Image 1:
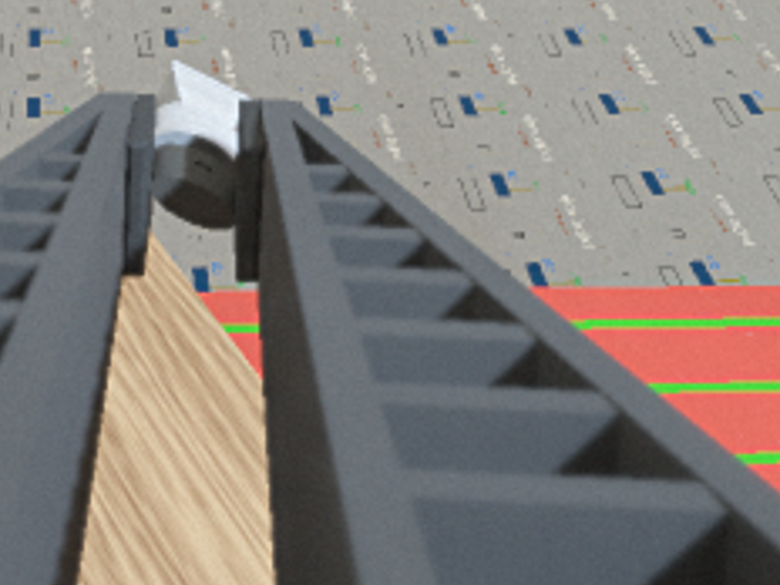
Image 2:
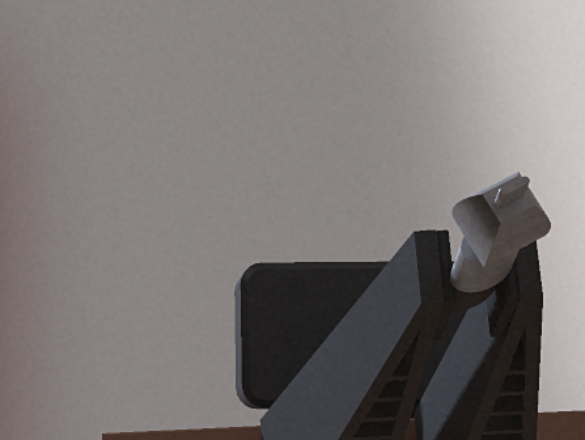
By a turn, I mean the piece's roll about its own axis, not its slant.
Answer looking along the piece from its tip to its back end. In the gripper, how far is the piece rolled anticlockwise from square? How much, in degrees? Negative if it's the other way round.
+25
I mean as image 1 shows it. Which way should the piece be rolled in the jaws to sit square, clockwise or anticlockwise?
Anticlockwise
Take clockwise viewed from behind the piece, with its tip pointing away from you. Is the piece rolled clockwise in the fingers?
Yes
